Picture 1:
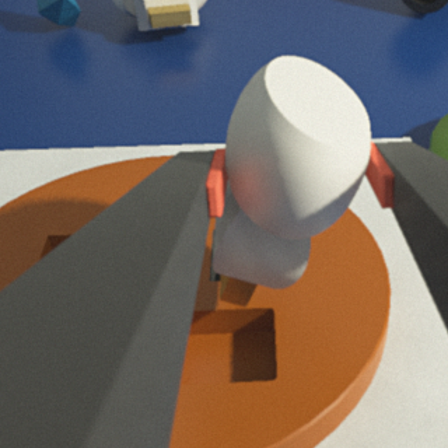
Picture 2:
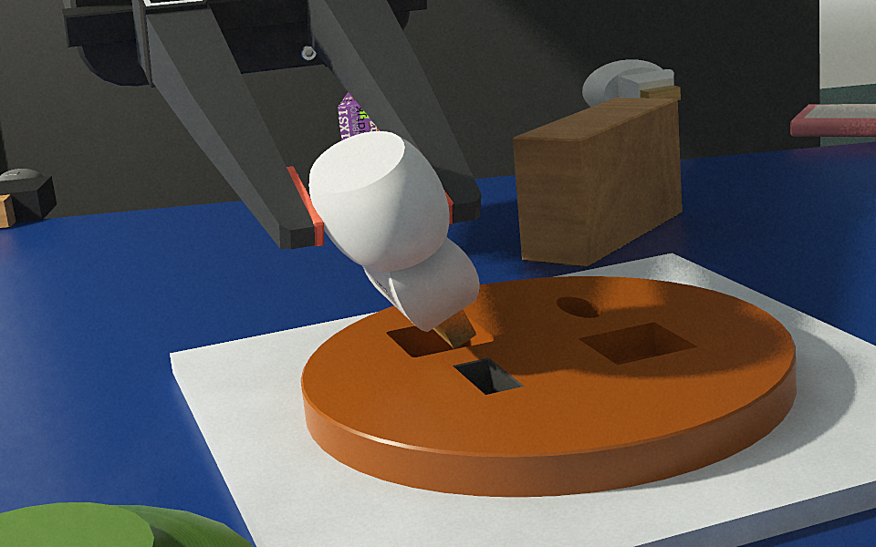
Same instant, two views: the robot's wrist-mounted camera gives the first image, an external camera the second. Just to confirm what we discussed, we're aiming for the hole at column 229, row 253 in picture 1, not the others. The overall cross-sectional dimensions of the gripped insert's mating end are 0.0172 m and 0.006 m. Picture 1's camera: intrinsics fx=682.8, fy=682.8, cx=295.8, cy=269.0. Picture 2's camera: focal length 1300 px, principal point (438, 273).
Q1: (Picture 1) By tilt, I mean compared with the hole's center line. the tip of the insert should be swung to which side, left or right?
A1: right
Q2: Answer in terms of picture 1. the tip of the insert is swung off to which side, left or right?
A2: left
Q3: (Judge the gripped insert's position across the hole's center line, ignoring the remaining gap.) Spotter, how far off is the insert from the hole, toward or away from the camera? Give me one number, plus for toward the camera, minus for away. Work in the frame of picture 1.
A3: +16.1 mm
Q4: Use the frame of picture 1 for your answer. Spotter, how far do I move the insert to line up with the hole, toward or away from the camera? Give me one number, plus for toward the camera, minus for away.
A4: -16.1 mm
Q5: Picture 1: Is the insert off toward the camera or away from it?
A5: toward
